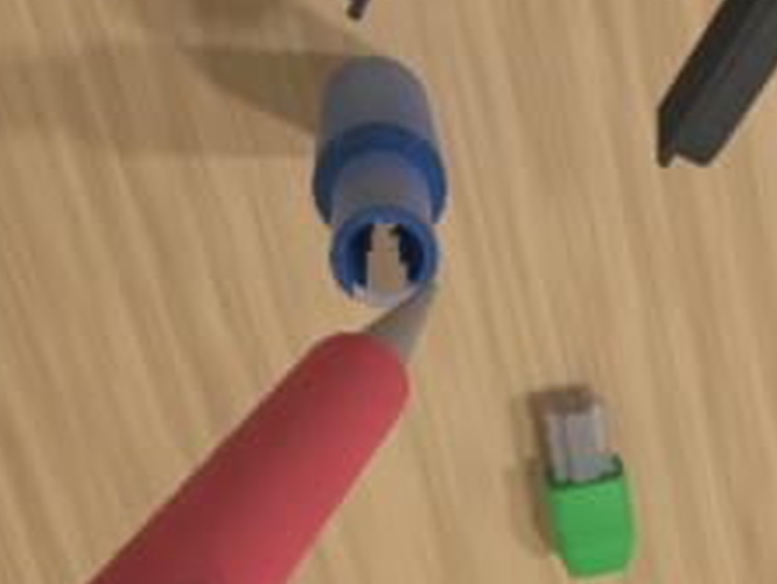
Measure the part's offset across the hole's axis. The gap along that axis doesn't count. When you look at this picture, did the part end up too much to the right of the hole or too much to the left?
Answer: right
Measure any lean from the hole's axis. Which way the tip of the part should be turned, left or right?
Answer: It should be turned to the left.
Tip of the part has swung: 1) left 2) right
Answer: 2
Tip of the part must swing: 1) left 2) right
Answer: 1
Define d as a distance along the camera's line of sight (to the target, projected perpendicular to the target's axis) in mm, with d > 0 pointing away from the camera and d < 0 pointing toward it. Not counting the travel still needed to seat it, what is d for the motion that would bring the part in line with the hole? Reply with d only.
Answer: -0.9
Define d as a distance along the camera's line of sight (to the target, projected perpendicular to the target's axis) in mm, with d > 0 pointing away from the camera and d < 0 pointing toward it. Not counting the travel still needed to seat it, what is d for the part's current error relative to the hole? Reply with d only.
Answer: 0.9
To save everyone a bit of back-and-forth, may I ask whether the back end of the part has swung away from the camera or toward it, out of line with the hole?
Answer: Toward
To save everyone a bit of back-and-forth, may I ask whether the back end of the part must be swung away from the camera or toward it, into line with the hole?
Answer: Away
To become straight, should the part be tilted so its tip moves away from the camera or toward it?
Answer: It should be tilted so its tip moves toward the camera.
